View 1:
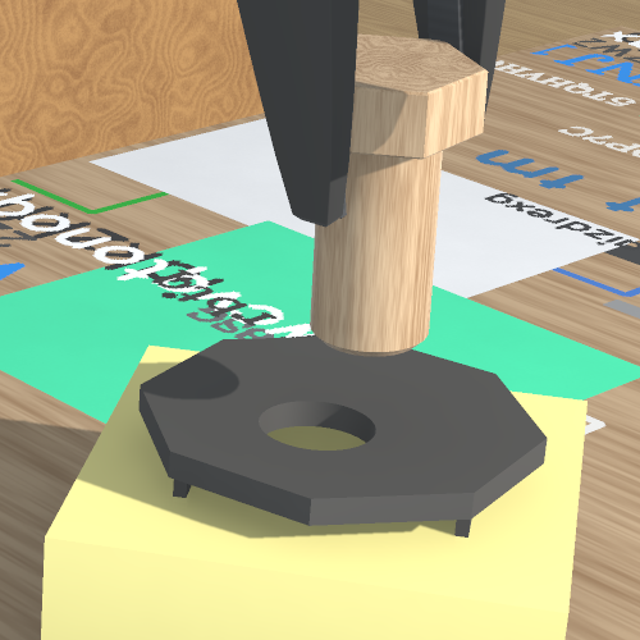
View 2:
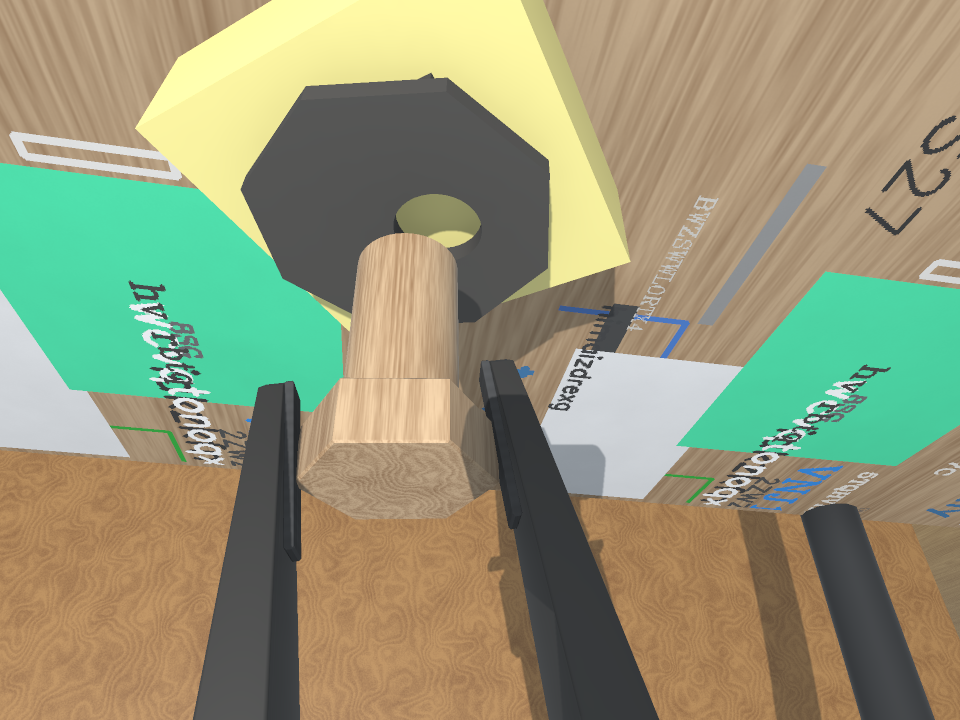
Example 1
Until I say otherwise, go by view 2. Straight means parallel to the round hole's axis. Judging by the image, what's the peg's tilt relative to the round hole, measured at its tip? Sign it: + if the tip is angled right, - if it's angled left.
-3°
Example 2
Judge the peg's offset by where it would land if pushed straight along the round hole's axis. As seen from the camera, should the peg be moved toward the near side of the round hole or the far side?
far
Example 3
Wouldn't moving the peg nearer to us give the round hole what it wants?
No
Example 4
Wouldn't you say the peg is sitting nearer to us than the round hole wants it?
Yes
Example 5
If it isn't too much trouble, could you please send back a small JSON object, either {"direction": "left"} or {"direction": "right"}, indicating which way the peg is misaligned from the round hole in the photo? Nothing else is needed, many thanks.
{"direction": "left"}
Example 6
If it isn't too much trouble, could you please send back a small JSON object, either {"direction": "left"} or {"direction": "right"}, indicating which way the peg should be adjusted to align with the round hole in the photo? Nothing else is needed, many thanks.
{"direction": "right"}
